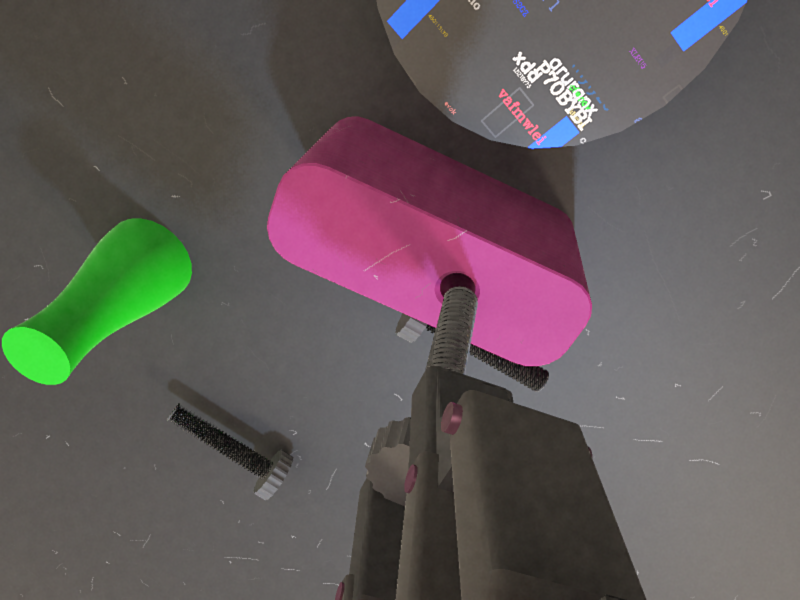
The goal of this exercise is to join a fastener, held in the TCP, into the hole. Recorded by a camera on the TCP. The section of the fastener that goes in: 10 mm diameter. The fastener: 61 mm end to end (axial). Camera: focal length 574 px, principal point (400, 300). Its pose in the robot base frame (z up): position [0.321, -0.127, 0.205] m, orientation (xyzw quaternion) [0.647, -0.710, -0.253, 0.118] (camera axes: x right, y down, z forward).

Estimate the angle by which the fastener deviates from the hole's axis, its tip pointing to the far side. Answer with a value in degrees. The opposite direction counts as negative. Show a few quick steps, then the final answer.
If it were straight, the fastener would be seen about 31° from end-on
It's seen about 39° from end-on
Its back end leans 39 - 31 = 8° to the far side, so its tip points to the near side
Final answer: -8

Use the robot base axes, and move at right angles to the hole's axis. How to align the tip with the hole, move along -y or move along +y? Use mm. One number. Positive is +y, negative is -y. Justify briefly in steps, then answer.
Move right ≈ -1.5 mm, along [-0.20, -0.98, 0.00]
Move to the far side ≈ -0.7 mm, along [-0.98, 0.20, 0.00]
y: -1.5 × -0.98 + -0.7 × 0.2 = 1.3 mm
Final answer: 1.3

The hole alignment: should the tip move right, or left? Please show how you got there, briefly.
Tip at (461, 299), hole at (457, 290)
Gap along the axis ≈ 3.4 mm
Pushed straight in, it lands at (461, 293)
Its miss has a component of 5.0 px right
Scale that way ≈ 3.46 px/mm
Offset = 5.0 / 3.46 = 1.4 mm
Final answer: left

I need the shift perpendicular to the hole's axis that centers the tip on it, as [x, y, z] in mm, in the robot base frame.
[1.0, 1.3, 0.0]

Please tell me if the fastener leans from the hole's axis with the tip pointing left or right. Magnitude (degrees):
3° right

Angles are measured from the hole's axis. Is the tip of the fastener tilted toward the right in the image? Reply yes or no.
yes

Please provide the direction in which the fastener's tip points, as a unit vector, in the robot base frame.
[0.13, -0.08, -0.99]

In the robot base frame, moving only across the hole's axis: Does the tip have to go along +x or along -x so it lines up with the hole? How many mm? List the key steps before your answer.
Move right ≈ -1.5 mm, along [-0.20, -0.98, 0.00]
Move to the far side ≈ -0.7 mm, along [-0.98, 0.20, 0.00]
x: -1.5 × -0.2 + -0.7 × -0.98 = 1.0 mm
Final answer: 1.0 mm +x

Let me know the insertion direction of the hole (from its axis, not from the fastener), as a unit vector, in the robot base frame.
[0.00, 0.00, -1.00]

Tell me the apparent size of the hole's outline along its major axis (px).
36

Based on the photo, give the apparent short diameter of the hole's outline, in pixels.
31

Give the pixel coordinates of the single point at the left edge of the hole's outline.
(439, 288)

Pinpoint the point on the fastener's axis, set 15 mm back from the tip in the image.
(453, 334)

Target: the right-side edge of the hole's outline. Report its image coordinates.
(475, 293)

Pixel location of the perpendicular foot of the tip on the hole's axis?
(456, 296)
